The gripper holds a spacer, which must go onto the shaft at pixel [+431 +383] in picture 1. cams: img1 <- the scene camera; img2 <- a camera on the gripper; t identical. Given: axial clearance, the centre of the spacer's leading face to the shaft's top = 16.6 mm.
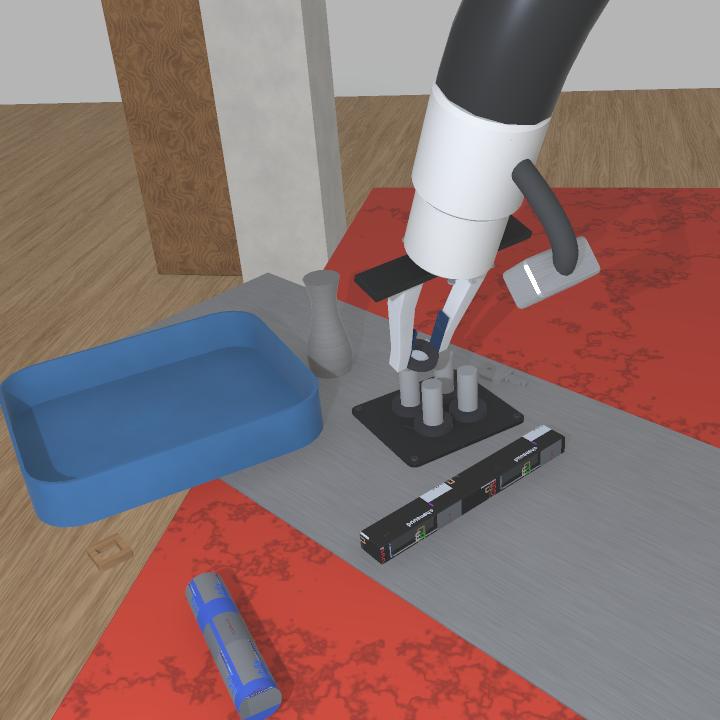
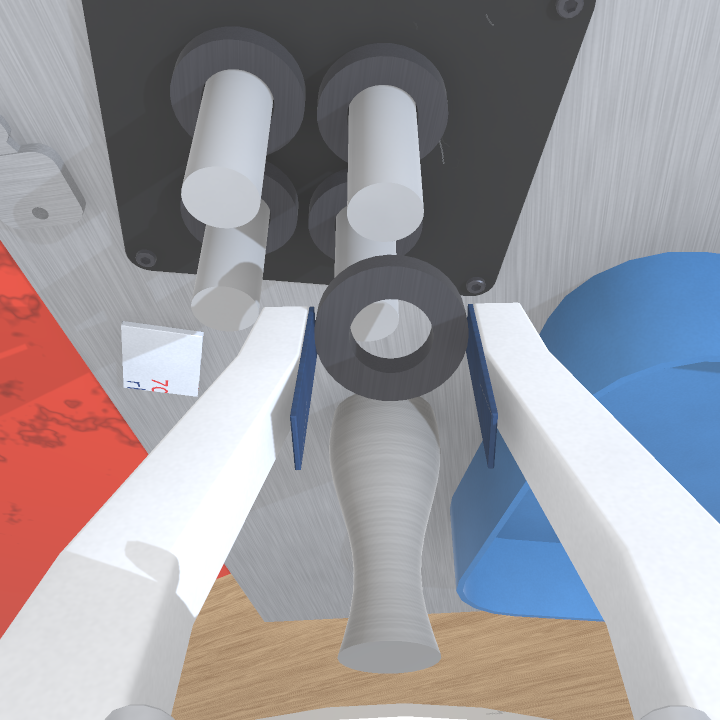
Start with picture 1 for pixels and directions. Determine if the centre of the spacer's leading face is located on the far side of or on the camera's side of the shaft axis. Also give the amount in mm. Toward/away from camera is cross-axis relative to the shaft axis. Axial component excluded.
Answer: 9.2 mm to the far side
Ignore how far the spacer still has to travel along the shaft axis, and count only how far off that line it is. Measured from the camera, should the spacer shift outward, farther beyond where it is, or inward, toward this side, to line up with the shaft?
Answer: Inward
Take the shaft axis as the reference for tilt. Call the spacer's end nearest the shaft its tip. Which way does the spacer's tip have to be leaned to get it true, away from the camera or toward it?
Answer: Toward
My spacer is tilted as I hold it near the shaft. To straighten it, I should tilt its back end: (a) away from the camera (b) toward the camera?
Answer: a
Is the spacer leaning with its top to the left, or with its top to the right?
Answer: Top to the right
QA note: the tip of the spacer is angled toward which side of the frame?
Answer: Left
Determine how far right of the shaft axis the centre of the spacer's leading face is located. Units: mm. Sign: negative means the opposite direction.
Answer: -8.6
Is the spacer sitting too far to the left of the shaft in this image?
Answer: Yes
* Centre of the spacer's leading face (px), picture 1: [418, 357]
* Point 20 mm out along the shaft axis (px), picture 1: [430, 359]
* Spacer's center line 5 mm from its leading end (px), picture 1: [419, 353]
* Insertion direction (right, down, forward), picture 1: [0.08, 0.86, 0.50]
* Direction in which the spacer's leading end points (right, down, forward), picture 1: [-0.15, 0.69, 0.71]
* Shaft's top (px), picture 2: [385, 213]
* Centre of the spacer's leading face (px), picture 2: [390, 323]
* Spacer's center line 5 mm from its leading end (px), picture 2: [391, 336]
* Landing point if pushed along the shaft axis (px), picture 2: [388, 261]
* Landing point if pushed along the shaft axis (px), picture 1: [419, 377]
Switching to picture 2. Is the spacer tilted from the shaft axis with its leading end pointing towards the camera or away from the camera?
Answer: Away
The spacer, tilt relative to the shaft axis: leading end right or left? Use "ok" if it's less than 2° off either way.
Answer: ok
